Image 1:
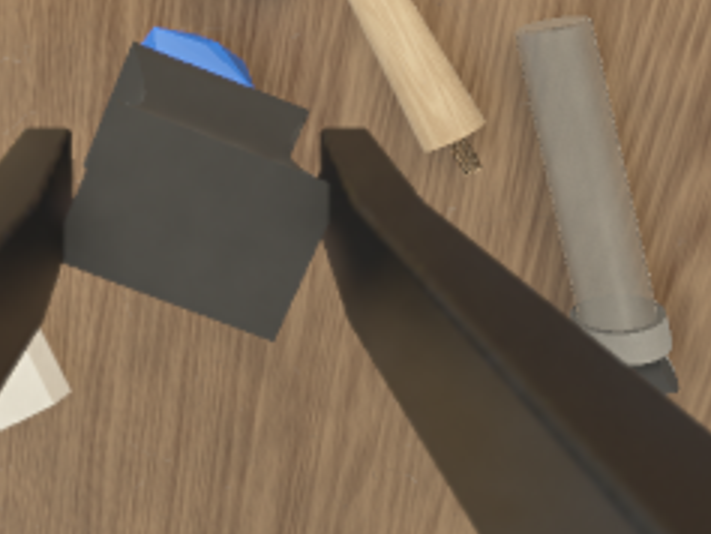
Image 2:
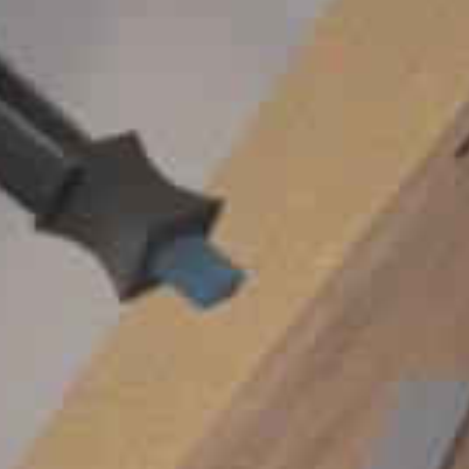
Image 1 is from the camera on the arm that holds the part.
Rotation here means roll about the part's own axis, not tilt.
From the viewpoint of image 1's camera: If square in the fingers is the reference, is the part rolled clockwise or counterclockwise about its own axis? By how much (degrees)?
clockwise, 22 deg
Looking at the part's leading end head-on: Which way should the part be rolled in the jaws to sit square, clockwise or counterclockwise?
clockwise
